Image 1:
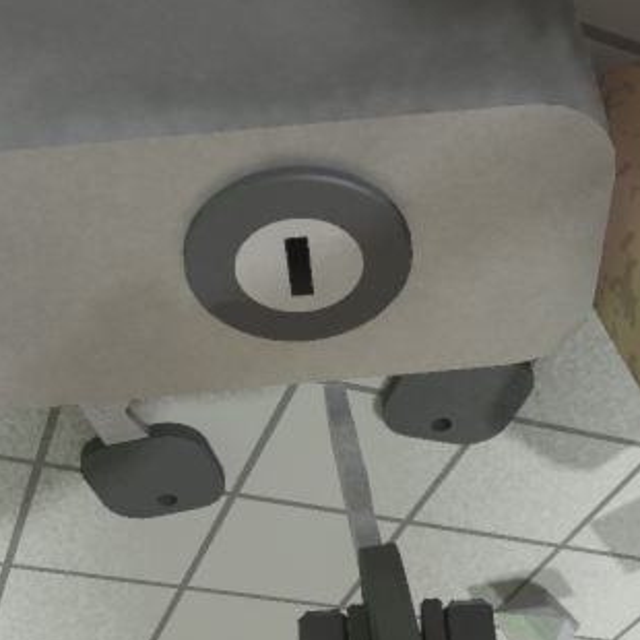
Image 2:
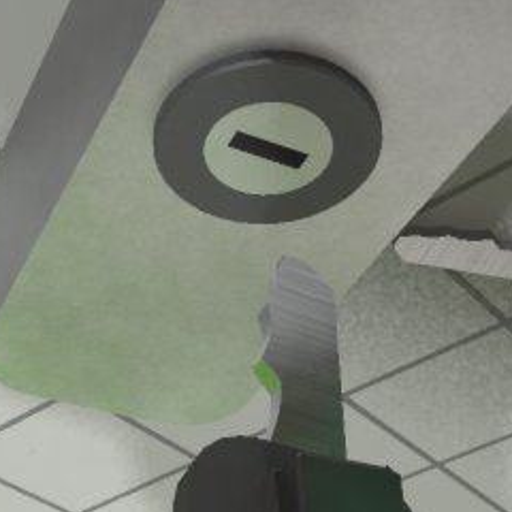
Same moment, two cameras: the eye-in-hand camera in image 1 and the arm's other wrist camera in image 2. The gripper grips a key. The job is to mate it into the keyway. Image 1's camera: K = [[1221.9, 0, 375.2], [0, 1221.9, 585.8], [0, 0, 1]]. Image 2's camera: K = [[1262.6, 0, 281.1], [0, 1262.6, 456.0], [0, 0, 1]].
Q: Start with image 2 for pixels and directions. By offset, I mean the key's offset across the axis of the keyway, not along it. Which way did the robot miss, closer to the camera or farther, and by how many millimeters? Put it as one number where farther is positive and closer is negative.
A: -2 mm
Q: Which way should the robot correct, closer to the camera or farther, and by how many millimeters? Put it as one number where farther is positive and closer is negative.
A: +2 mm
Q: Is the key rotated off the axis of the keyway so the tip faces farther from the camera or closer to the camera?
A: farther
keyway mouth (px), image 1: (299, 267)
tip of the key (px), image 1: (333, 393)
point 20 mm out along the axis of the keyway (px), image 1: (310, 402)
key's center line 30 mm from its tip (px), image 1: (384, 619)
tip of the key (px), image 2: (290, 264)
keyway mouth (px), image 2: (268, 150)
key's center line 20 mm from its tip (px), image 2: (297, 409)
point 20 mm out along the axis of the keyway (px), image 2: (278, 287)
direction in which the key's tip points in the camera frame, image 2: [-0.03, -0.79, 0.61]
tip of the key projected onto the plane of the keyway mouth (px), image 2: (280, 135)
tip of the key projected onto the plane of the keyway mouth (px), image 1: (322, 265)
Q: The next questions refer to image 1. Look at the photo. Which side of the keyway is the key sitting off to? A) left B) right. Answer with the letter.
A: B
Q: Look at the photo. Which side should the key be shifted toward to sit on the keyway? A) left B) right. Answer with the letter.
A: A
